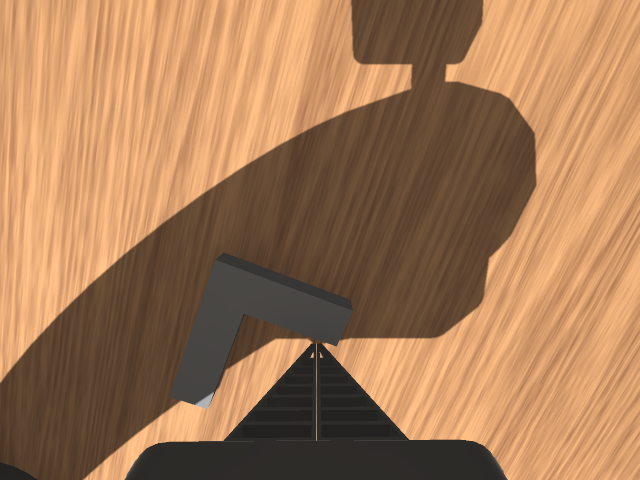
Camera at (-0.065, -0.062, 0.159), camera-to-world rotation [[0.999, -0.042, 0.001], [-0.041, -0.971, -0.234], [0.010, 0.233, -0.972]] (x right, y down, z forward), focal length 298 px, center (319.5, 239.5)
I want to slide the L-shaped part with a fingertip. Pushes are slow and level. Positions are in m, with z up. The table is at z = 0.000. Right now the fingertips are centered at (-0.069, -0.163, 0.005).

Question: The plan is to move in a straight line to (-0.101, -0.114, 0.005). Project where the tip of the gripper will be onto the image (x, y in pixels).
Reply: (254, 270)

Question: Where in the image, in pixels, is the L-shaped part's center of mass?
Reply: (246, 322)

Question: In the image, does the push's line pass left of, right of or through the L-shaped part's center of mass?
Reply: Right of it

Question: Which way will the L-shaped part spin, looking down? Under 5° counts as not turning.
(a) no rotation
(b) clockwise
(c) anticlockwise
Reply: c

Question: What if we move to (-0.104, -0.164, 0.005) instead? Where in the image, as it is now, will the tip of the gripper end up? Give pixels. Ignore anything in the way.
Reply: (256, 351)
